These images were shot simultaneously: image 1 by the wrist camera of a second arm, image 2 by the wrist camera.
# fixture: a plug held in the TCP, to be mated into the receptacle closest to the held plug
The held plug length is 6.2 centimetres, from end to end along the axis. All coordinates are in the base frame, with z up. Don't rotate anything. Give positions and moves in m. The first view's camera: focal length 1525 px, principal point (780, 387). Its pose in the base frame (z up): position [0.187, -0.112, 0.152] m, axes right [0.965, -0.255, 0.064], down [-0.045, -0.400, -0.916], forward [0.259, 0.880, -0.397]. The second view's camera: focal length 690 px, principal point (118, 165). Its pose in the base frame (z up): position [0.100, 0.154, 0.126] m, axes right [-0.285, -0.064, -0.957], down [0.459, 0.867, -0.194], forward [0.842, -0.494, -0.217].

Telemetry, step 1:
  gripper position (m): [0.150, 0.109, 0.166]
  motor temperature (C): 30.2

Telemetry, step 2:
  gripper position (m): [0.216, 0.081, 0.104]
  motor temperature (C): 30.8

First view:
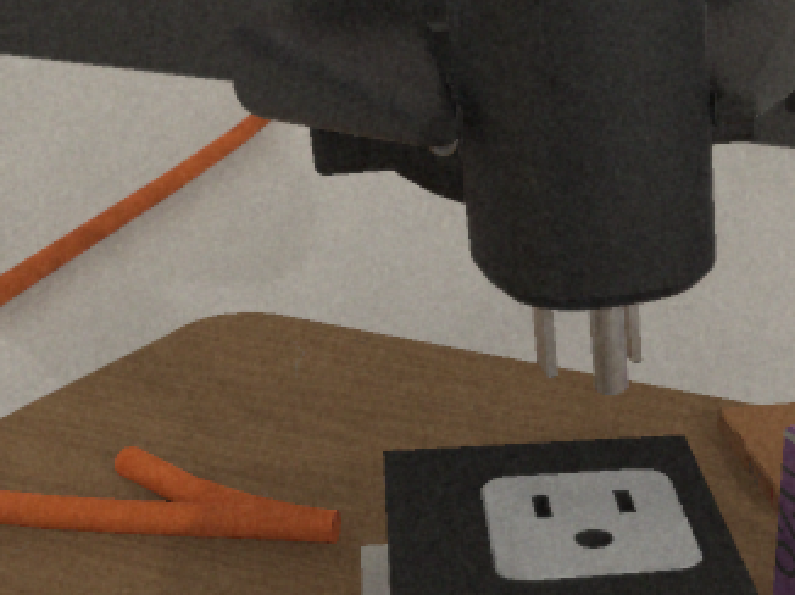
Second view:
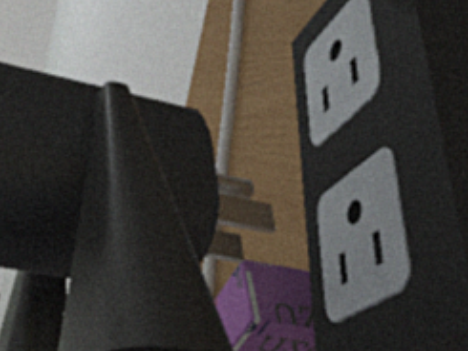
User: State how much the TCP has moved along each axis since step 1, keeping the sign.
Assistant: [0.066, -0.028, -0.062]
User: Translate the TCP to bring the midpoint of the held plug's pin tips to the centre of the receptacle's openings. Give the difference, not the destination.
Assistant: [-0.001, 0.001, -0.024]
